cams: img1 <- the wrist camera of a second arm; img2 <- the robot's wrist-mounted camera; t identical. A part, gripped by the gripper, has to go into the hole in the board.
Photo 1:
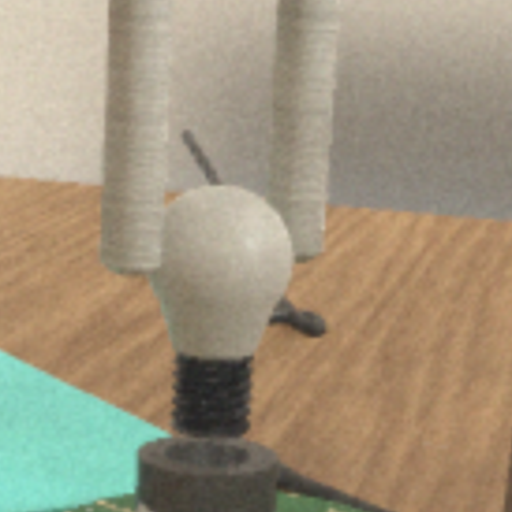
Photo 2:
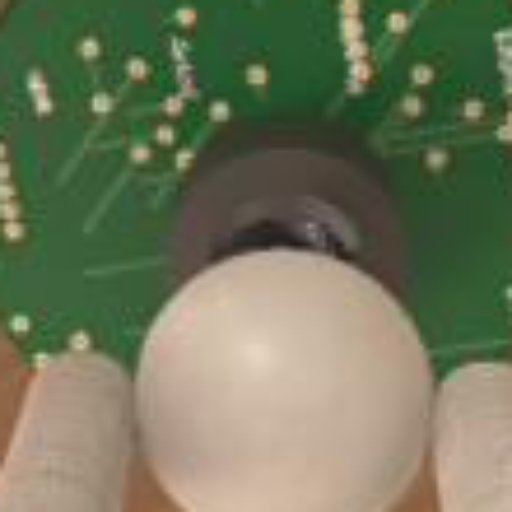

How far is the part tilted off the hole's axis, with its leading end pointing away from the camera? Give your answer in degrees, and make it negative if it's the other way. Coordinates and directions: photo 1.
0
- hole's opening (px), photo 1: (207, 454)
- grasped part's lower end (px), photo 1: (210, 428)
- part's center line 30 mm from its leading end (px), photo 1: (220, 225)
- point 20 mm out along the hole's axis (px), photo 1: (213, 320)
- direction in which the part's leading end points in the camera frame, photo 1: [-0.06, 0.96, 0.27]
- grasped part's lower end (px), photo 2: (284, 281)
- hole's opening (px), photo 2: (287, 266)
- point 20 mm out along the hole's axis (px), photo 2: (288, 351)
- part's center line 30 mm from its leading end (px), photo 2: (282, 425)
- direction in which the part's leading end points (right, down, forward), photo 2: [0.12, -0.26, 0.96]
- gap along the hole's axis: 3.9 mm
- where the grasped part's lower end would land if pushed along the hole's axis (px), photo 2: (284, 266)
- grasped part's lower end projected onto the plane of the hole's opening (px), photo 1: (208, 454)
